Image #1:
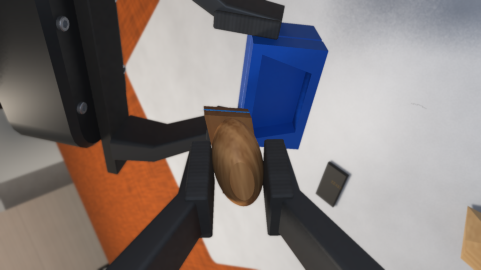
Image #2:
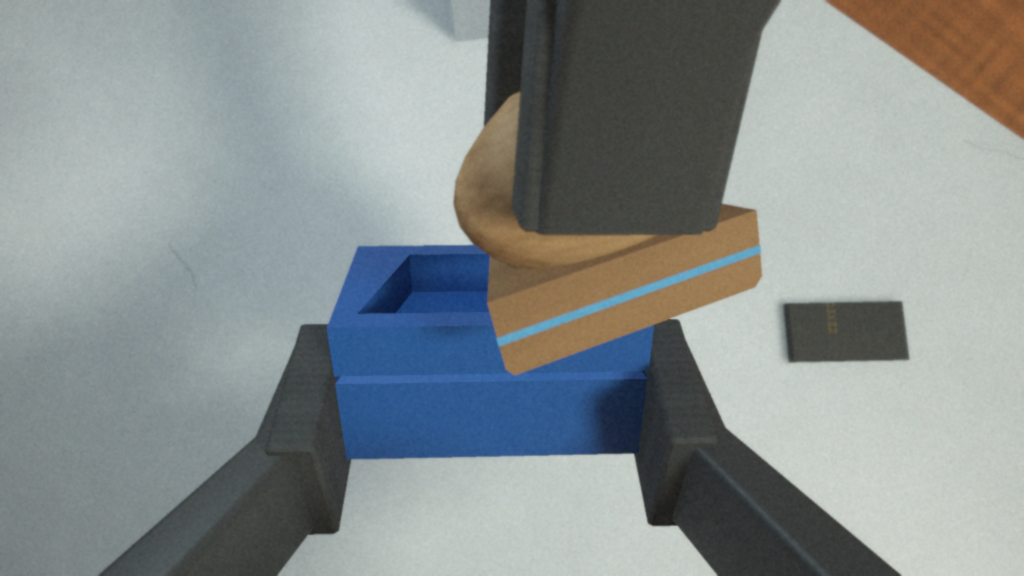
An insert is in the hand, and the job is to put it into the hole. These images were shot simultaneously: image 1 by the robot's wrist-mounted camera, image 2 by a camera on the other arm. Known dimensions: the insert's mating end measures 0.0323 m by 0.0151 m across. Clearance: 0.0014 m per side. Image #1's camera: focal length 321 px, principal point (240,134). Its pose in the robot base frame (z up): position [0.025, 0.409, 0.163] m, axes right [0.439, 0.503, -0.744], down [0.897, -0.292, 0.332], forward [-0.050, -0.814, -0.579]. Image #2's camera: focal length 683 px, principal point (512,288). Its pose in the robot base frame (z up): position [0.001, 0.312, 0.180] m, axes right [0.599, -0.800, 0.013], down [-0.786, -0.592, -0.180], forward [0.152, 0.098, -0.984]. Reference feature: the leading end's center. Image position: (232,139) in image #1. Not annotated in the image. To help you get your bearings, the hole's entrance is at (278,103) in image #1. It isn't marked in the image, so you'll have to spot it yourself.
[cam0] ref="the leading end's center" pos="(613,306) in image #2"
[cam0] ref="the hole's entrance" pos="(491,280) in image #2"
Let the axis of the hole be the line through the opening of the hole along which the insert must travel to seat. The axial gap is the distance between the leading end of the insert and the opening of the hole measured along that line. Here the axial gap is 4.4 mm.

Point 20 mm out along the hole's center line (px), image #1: (286,138)
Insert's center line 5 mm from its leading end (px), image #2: (606,270)
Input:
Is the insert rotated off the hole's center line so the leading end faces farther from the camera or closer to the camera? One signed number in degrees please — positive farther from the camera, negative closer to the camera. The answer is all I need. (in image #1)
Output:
12
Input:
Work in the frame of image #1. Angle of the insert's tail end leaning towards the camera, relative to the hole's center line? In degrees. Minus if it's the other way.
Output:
12
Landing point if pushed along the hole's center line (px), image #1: (232,132)
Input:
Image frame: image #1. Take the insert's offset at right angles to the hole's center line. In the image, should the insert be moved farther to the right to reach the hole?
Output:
Yes
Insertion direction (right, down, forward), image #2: [0.00, 0.87, 0.48]
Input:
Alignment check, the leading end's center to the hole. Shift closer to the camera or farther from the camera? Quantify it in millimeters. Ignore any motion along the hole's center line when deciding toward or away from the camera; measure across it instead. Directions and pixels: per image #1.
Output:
Closer, 11 mm
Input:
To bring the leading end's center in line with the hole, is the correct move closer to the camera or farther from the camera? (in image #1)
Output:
Closer
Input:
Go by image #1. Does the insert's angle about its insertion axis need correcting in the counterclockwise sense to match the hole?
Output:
No.
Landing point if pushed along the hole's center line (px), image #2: (610,336)
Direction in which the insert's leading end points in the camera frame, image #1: [-0.13, -0.44, 0.89]
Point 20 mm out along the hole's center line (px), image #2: (489,147)
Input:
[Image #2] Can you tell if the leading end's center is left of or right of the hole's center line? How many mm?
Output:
Right, 17 mm
